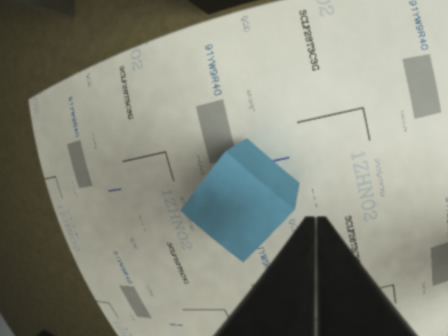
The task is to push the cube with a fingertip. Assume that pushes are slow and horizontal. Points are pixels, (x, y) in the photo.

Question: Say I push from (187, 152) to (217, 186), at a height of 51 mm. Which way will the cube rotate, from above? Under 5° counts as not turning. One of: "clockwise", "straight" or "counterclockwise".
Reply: straight
